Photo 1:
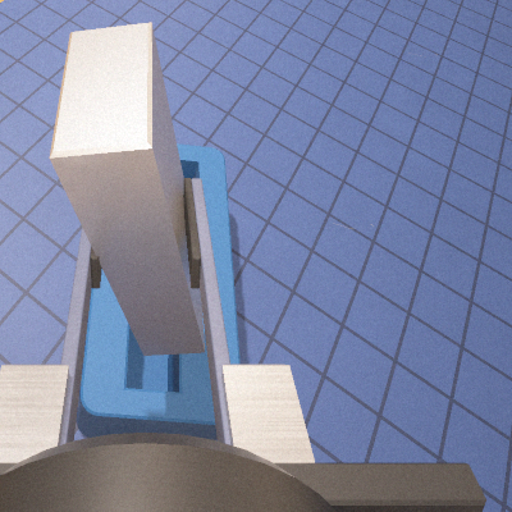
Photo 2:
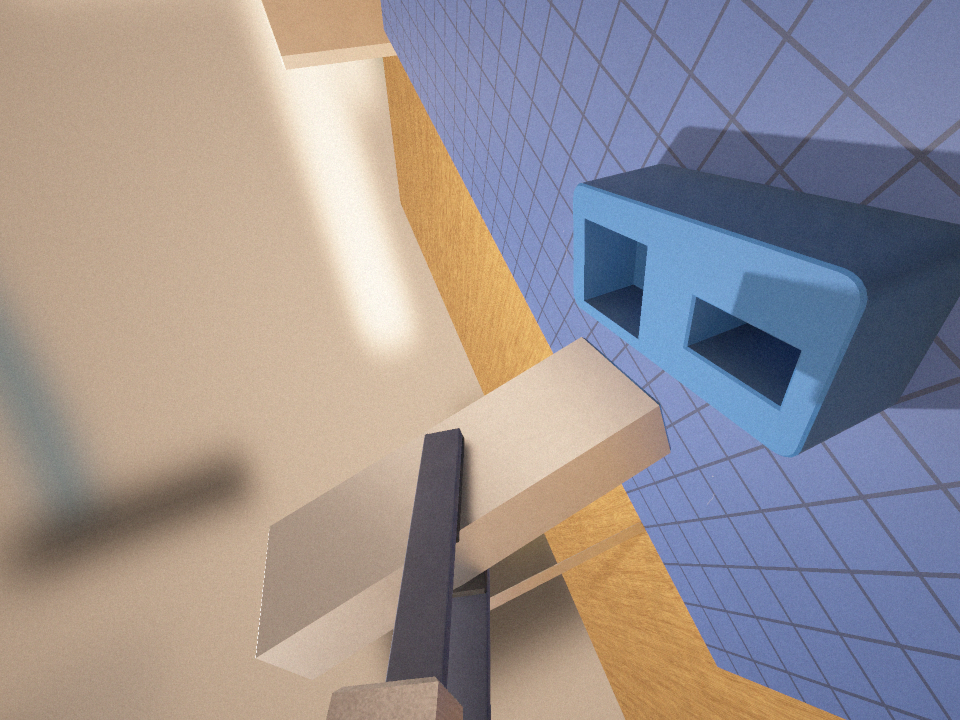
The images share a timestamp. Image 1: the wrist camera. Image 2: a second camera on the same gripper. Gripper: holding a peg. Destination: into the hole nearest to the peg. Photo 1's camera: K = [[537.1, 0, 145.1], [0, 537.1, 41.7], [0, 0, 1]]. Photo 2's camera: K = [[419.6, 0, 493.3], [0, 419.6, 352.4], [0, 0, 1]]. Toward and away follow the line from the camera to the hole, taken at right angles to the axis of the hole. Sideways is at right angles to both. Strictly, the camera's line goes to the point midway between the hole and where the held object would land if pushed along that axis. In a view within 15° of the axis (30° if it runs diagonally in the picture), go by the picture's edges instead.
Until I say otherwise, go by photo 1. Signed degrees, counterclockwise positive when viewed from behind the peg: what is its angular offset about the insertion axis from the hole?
+2

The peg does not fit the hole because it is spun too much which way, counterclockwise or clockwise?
counterclockwise

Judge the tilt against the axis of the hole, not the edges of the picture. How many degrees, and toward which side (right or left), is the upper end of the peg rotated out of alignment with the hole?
16° to the left

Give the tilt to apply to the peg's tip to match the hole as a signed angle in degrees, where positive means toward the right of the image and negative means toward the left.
-16°

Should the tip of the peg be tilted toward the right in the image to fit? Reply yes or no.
no

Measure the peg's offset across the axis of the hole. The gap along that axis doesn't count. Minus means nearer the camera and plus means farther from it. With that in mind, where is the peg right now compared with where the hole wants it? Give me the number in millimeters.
+1.0 mm
